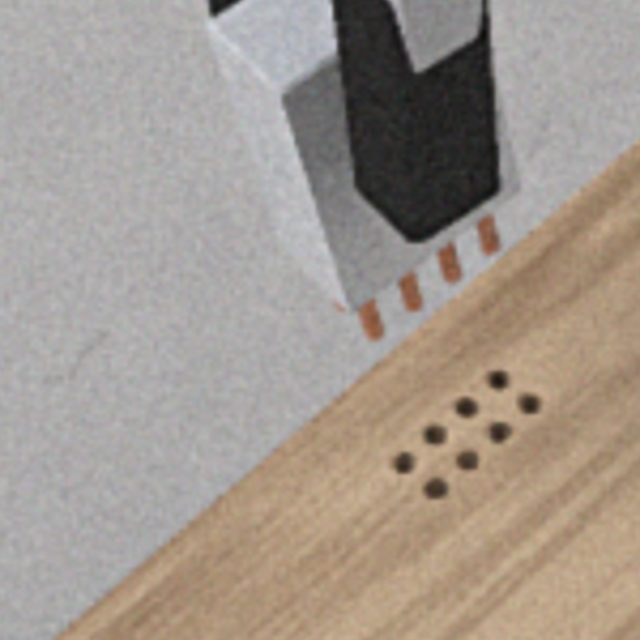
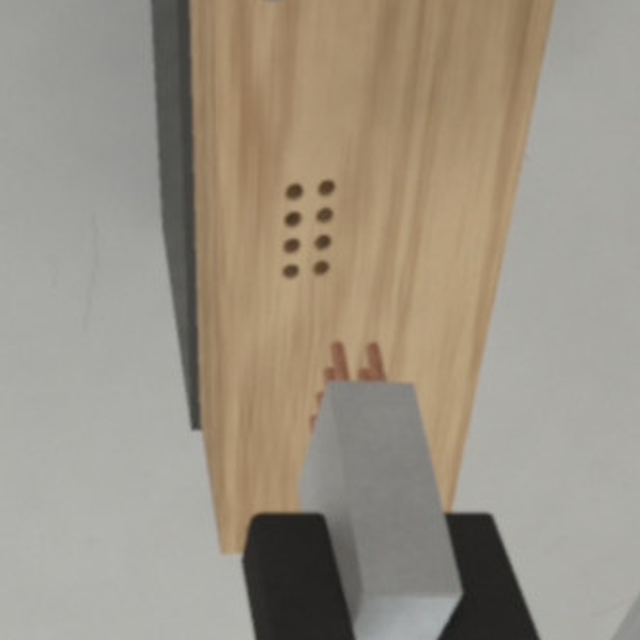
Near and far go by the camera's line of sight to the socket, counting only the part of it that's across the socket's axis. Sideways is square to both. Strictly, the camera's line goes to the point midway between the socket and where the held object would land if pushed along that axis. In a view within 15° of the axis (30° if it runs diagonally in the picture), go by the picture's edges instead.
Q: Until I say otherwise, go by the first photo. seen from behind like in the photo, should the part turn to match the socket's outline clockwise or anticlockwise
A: anticlockwise

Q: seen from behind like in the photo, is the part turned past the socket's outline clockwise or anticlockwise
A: clockwise

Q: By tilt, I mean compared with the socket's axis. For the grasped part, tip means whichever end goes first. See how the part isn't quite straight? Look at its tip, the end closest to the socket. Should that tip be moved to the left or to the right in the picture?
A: Left

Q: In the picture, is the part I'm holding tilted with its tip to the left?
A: No

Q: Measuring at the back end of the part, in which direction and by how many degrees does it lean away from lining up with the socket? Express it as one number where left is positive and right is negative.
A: +6°

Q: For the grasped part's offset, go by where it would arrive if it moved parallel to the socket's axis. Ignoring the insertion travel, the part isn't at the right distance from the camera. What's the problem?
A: It's too close to the camera.

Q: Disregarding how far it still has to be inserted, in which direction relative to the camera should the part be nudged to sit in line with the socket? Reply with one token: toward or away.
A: away

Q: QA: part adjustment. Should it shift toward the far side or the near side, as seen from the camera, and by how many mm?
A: Far side, 2.0 mm

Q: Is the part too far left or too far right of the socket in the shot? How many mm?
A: Left, 2.5 mm

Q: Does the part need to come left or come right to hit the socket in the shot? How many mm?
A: Right, 2.5 mm
